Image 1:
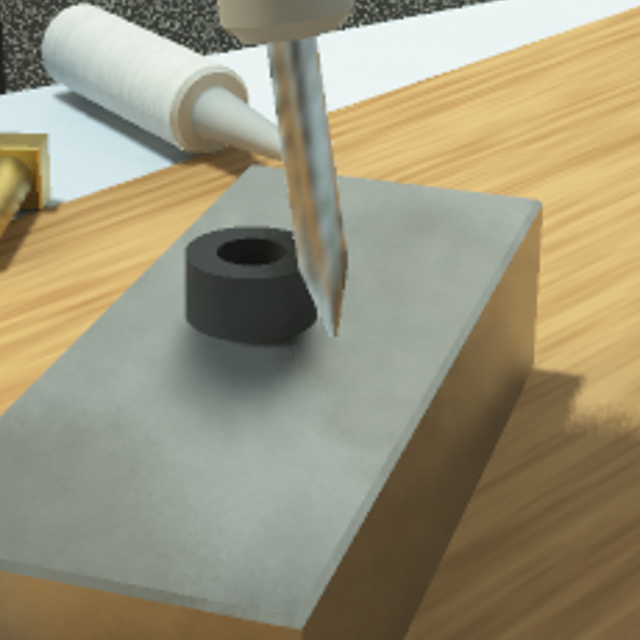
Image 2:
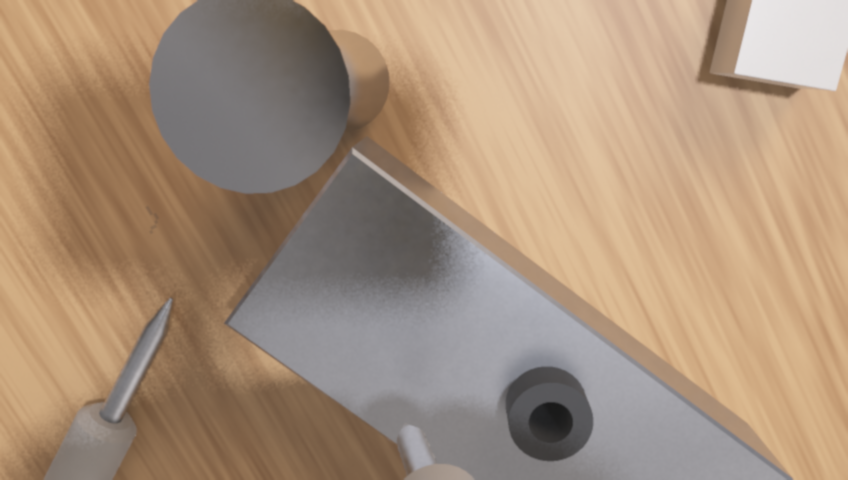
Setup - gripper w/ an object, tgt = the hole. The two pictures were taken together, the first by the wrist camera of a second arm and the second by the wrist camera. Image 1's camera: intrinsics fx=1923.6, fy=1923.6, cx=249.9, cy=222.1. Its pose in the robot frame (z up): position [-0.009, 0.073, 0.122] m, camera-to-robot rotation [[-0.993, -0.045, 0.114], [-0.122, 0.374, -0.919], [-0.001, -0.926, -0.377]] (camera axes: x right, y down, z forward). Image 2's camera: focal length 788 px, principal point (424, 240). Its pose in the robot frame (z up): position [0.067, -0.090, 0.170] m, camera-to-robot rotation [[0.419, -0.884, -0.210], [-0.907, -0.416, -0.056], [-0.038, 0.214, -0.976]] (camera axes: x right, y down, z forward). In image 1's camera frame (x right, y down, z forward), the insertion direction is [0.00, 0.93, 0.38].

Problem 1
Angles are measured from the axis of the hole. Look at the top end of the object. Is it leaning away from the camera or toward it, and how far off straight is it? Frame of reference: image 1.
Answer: Away from the camera, 9 degrees

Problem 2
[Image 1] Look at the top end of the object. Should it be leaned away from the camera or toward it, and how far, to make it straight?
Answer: Toward the camera, 9 degrees

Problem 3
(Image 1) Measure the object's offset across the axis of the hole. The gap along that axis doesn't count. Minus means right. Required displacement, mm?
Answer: 9.2 mm

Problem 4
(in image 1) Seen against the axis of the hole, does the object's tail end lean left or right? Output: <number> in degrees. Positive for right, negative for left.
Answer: -9

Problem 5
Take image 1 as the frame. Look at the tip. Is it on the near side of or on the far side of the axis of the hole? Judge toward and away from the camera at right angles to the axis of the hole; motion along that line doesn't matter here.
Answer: Near side

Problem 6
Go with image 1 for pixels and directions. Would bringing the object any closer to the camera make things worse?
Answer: Yes

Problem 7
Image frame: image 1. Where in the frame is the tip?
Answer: (333, 336)

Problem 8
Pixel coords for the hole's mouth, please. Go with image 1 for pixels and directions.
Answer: (251, 251)

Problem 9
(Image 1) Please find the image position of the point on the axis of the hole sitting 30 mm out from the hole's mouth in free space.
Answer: (251, 4)

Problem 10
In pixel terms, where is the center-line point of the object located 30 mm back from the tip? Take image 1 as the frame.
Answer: (293, 55)

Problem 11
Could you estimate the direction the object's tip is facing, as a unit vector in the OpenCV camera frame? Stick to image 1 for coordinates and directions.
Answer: [0.15, 0.96, 0.22]

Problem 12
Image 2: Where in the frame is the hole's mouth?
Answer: (550, 422)

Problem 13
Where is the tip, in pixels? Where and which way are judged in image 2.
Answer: (405, 425)

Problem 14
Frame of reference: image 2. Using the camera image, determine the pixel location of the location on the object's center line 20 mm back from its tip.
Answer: (422, 469)

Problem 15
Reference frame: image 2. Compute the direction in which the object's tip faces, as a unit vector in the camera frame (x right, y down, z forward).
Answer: [-0.16, -0.12, 0.98]

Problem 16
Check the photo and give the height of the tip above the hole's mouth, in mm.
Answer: 1.2 mm

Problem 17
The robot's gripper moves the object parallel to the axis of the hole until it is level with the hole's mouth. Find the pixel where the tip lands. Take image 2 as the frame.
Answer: (405, 422)

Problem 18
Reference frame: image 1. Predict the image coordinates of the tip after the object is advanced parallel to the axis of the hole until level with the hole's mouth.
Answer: (333, 346)
